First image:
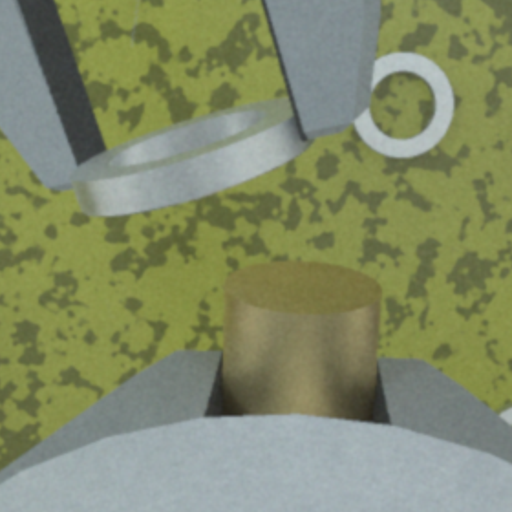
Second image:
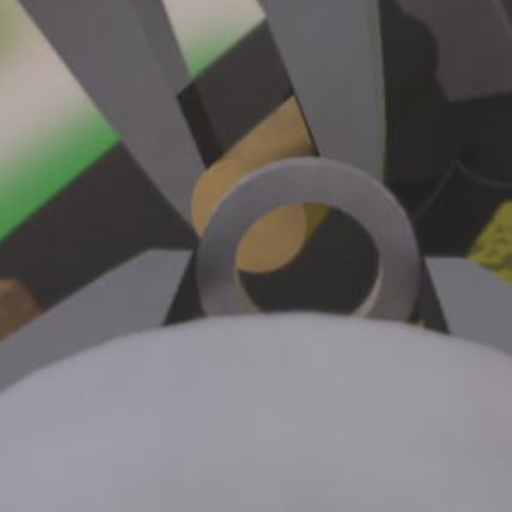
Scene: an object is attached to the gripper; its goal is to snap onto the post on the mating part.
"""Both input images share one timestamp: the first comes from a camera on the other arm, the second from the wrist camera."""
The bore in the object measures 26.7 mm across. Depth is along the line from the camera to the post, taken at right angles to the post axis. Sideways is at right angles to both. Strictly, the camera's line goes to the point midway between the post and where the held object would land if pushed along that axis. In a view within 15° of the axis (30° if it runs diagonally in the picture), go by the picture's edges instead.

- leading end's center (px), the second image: (307, 261)
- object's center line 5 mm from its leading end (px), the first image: (189, 142)
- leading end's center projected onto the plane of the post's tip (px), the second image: (333, 224)
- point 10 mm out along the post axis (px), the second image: (229, 236)
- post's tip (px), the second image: (247, 216)
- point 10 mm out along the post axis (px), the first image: (305, 226)
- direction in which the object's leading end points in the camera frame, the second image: [0.02, -0.23, 0.97]
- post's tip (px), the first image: (302, 285)
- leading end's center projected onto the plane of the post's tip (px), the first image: (198, 269)
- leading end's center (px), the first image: (198, 171)
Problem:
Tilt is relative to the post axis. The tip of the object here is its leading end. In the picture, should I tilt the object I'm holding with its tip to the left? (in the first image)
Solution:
Yes
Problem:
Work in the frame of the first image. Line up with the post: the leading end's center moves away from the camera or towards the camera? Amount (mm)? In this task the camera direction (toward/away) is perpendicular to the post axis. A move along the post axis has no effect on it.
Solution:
towards, 6.5 mm
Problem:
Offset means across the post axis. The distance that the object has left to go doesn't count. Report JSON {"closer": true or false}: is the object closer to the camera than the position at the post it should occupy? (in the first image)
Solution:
{"closer": false}
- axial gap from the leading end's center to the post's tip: 17.2 mm
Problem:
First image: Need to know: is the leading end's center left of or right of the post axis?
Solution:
left
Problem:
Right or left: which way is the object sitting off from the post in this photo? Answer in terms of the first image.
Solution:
left
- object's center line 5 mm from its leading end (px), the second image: (307, 271)
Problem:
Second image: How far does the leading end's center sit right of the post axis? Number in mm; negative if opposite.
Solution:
14.9
